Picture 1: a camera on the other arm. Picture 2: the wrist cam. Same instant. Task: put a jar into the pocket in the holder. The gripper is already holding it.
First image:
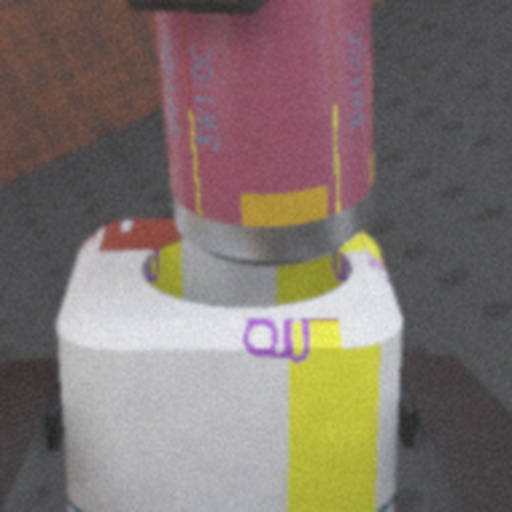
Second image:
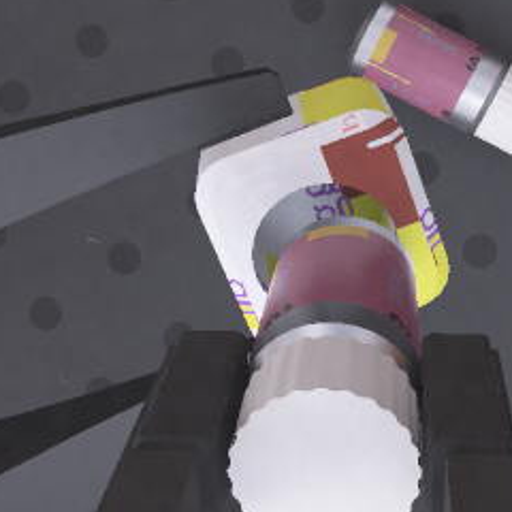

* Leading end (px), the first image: (274, 227)
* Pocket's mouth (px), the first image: (246, 266)
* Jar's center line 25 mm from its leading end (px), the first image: (263, 18)
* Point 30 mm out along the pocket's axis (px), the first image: (245, 5)
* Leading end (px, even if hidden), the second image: (345, 276)
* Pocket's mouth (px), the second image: (326, 253)
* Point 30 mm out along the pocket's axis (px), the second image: (344, 342)
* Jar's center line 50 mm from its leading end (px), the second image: (325, 461)
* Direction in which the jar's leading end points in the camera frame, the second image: [0.03, -0.33, 0.94]
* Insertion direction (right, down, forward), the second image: [-0.12, -0.34, 0.93]
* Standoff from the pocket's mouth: 4.1 mm
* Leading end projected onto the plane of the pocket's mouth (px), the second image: (343, 266)
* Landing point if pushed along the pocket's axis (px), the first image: (274, 260)

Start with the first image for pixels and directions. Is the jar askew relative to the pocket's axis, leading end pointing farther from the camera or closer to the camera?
Farther

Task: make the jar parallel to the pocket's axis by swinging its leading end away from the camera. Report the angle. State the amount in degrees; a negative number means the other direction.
-7.7

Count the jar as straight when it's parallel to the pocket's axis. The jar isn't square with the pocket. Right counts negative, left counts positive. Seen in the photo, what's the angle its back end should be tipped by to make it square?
-3.1°

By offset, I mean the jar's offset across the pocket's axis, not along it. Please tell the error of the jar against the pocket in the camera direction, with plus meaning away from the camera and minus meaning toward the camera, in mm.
+1.9 mm

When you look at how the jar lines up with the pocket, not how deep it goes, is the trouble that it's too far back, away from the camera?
Yes
